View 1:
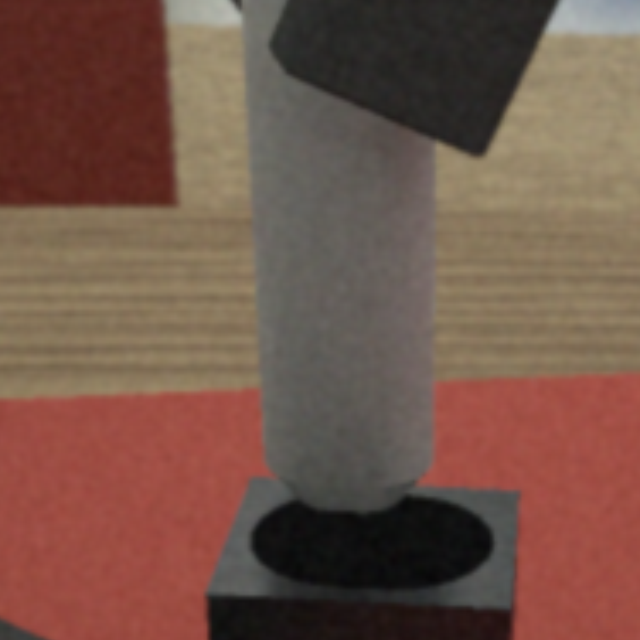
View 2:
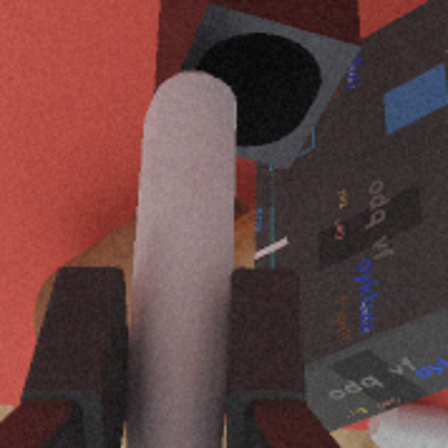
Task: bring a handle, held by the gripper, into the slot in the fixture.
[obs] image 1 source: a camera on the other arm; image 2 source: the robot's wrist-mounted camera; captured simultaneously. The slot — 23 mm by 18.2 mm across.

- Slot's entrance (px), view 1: (372, 538)
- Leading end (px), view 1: (349, 493)
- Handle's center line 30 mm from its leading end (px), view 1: (343, 200)
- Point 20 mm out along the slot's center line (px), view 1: (371, 343)
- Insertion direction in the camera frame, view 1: [-0.06, 0.87, 0.49]
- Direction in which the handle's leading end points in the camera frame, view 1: [-0.05, 0.87, 0.49]
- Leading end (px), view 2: (190, 94)
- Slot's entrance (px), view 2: (251, 92)
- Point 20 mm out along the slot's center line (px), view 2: (251, 199)
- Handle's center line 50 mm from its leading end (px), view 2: (176, 391)
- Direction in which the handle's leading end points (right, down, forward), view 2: [0.01, -0.84, 0.55]
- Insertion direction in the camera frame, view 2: [0.01, -0.83, 0.55]
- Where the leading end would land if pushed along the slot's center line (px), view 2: (190, 93)
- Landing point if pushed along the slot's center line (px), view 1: (349, 495)
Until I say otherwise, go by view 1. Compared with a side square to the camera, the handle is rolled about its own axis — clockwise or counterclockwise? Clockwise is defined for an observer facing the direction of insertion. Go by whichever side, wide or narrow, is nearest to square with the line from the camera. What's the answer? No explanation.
Clockwise
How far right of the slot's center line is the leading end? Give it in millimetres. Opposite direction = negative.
-2.2
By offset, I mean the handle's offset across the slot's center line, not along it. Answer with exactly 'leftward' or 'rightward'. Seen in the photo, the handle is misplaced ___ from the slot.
leftward
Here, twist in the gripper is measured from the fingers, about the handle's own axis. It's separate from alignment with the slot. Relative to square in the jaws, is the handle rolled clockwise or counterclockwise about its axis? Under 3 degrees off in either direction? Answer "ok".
Clockwise
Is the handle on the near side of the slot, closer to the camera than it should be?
No
